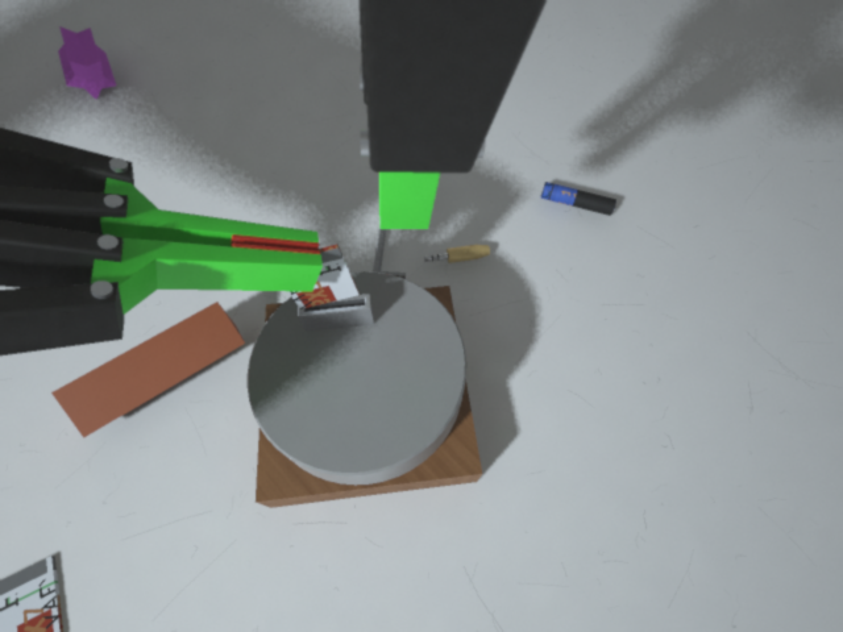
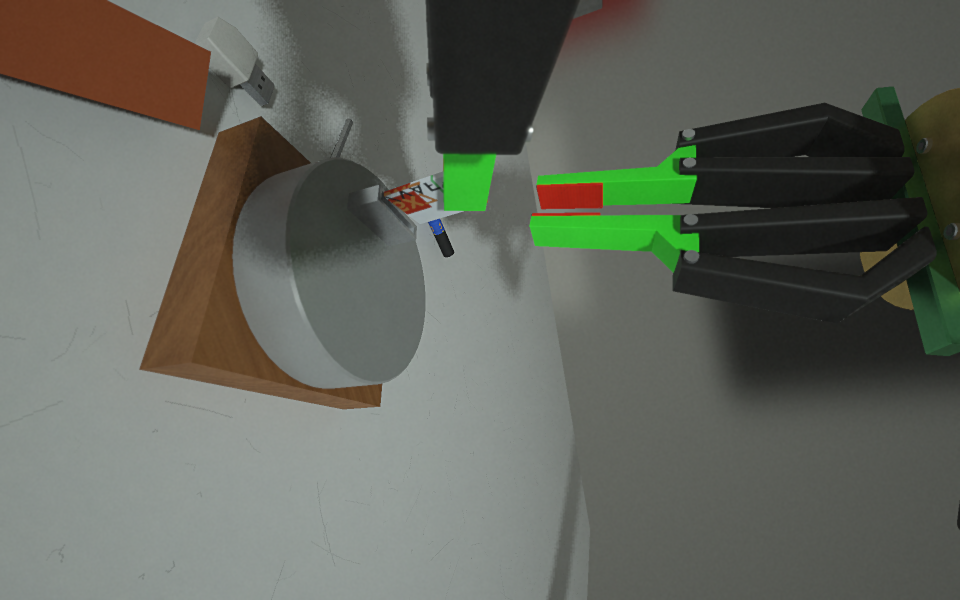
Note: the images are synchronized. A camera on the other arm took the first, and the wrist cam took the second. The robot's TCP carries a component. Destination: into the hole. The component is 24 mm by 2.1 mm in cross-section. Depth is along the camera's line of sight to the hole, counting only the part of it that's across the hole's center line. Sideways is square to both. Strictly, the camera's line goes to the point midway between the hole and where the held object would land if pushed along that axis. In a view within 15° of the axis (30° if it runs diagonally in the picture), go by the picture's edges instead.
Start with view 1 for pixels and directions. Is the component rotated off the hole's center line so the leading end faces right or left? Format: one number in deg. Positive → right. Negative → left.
5
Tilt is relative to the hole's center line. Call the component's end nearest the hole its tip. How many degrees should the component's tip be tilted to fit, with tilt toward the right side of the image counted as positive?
-5°
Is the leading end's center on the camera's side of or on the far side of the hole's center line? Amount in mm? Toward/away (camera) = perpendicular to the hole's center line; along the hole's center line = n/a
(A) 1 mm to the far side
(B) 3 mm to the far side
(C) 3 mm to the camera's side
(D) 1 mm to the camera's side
A
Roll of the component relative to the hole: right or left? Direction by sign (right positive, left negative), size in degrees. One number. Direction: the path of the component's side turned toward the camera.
6
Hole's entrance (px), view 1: [334, 304]
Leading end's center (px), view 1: [329, 300]
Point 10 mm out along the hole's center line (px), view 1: [329, 291]
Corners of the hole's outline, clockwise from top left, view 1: [303, 304], [364, 298], [365, 304], [303, 311]
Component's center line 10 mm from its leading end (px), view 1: [322, 287]
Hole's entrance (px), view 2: [399, 214]
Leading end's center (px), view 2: [402, 209]
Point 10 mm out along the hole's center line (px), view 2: [421, 208]
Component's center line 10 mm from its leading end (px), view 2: [423, 202]
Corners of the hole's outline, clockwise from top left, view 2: [382, 192], [414, 227], [414, 233], [381, 199]
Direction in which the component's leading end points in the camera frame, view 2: [-0.90, 0.17, 0.39]
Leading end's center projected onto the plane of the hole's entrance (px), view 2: [397, 210]
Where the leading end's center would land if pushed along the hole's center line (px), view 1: [330, 303]
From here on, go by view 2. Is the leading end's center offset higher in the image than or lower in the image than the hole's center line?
Higher
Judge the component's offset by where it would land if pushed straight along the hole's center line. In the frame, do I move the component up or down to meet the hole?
down
